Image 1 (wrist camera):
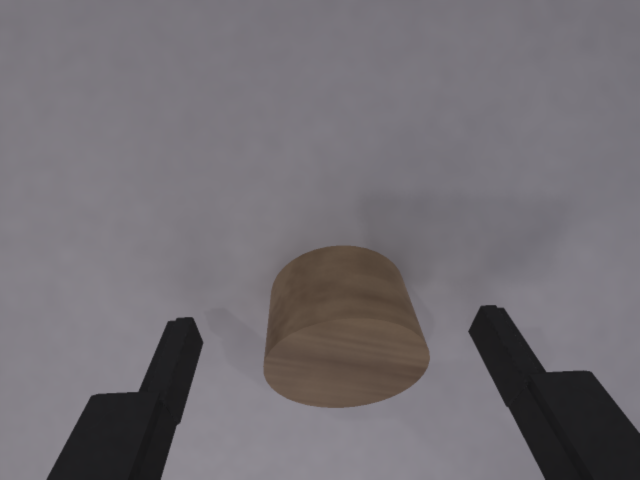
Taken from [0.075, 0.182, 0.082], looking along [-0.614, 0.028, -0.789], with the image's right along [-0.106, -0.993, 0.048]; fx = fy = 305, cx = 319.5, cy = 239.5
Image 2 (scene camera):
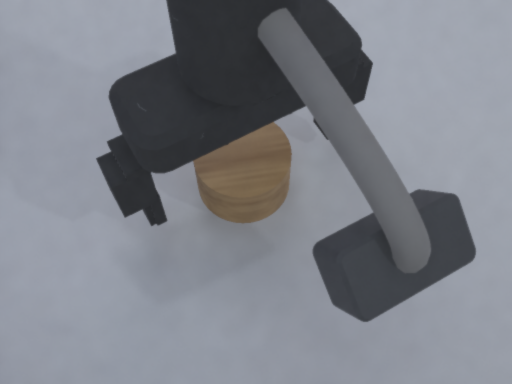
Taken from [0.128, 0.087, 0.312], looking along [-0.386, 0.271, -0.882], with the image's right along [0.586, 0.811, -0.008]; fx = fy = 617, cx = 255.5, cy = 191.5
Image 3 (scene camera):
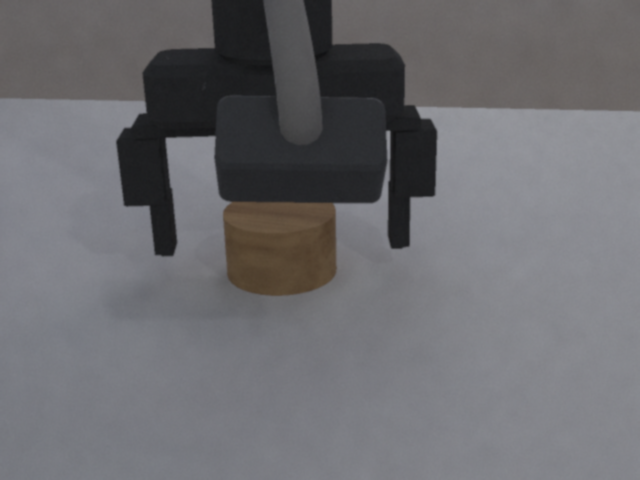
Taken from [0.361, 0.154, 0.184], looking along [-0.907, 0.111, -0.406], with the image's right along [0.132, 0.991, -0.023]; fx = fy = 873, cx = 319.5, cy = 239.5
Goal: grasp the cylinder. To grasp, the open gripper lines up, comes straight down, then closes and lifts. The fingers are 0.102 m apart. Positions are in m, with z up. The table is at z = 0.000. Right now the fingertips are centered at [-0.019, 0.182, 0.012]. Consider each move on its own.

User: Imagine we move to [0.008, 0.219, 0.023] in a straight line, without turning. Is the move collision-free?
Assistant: No

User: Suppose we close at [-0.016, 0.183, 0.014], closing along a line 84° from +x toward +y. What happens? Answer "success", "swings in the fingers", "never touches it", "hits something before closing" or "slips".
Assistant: success

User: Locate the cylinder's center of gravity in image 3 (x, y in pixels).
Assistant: [280, 241]

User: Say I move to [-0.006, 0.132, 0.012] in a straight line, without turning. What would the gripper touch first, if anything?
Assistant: The cylinder

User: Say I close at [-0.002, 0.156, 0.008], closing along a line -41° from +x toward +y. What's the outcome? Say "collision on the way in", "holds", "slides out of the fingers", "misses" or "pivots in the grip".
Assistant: collision on the way in

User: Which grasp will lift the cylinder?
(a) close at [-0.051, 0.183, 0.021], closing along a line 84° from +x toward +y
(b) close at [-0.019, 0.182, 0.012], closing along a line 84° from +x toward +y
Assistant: (b)

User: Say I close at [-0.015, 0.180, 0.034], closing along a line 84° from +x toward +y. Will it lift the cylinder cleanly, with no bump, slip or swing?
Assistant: No

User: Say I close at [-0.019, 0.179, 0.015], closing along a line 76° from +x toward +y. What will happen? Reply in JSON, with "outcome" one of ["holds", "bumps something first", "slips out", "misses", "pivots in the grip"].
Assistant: {"outcome": "holds"}

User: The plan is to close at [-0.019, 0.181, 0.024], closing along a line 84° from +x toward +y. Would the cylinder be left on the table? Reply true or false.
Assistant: false

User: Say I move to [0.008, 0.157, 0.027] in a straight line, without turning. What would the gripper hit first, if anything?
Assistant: Nothing
